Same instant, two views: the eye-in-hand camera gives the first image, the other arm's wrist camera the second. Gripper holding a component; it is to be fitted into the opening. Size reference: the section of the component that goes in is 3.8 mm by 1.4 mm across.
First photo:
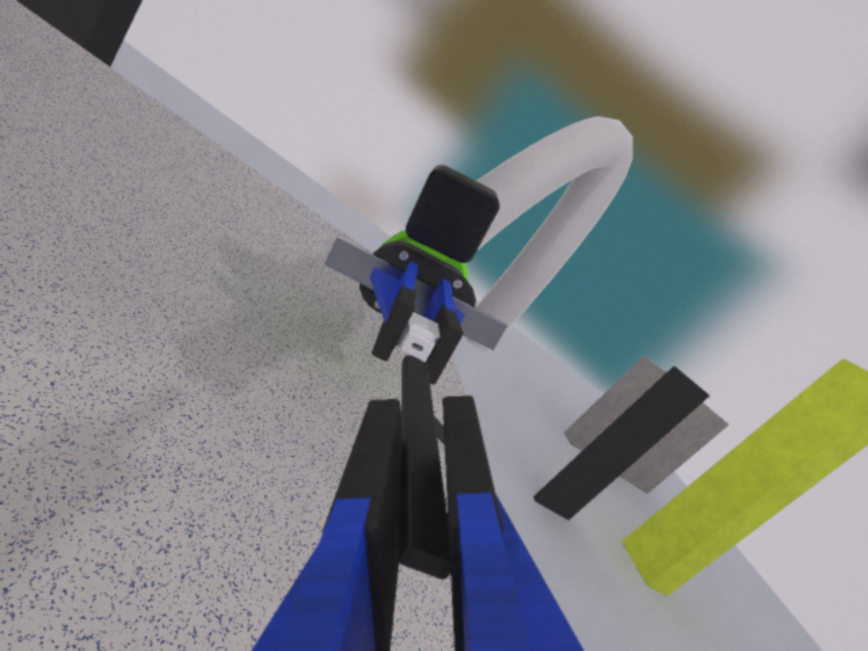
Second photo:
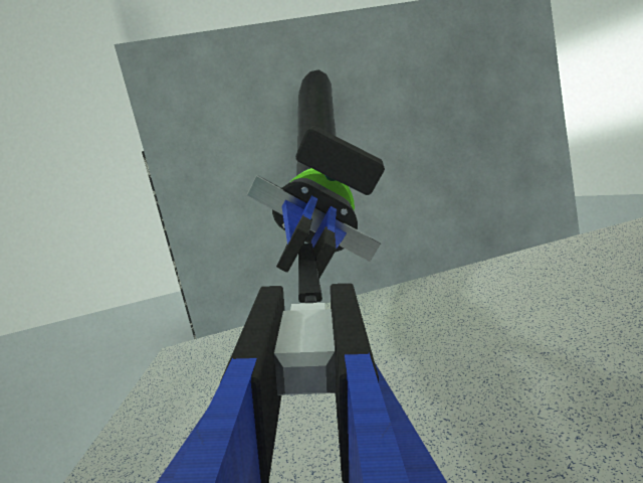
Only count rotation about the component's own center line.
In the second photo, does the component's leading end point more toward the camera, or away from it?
Toward
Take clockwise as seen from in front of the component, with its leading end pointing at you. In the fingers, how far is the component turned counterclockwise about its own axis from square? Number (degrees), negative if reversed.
30.7
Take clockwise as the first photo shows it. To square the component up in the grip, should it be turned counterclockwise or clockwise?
Counterclockwise
